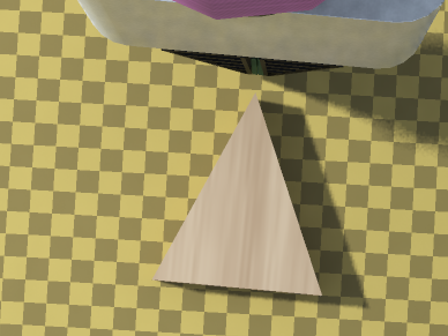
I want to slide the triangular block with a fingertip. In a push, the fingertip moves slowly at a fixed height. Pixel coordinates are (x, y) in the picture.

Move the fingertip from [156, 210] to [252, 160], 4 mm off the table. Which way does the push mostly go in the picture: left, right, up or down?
right

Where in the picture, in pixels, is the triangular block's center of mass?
[243, 223]

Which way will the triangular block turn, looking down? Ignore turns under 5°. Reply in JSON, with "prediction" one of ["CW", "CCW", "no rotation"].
{"prediction": "CW"}
